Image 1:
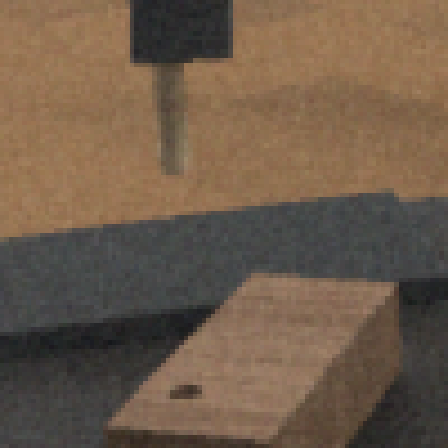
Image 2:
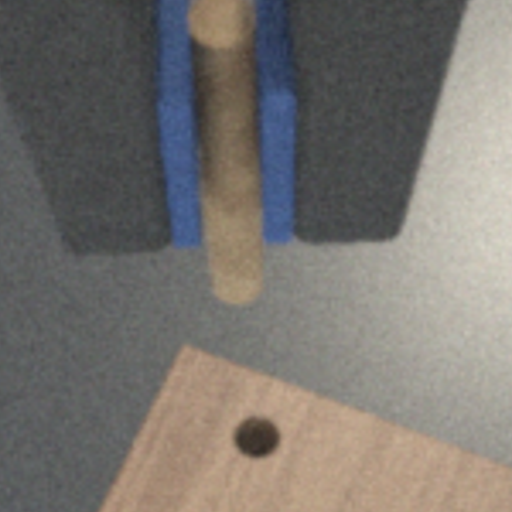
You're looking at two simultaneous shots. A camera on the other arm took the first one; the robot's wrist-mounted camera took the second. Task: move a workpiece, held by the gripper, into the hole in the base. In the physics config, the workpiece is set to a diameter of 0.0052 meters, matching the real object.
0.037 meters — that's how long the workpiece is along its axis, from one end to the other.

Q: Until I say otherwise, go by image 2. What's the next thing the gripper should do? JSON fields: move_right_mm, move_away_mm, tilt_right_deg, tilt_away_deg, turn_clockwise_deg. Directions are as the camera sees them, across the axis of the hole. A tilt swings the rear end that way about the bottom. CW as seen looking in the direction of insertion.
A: {"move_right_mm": 1.6, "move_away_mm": 1.8, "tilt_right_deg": 1, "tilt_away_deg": 0, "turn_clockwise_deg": 0}
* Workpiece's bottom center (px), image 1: (175, 170)
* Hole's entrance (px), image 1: (185, 391)
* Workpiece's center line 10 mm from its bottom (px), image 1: (170, 109)
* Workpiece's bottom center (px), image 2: (237, 281)
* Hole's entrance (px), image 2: (256, 437)
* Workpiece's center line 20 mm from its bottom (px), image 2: (229, 156)
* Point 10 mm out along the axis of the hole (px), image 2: (256, 400)
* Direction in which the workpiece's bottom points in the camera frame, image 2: [0.03, 0.34, 0.94]
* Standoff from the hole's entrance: 39.3 mm
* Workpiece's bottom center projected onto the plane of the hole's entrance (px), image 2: (244, 450)
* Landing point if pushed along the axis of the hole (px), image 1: (196, 394)
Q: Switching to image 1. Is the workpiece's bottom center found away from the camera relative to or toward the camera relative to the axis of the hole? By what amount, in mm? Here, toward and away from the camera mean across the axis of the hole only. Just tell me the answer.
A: 1.6 mm toward
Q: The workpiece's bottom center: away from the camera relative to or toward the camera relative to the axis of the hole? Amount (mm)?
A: 1.6 mm toward
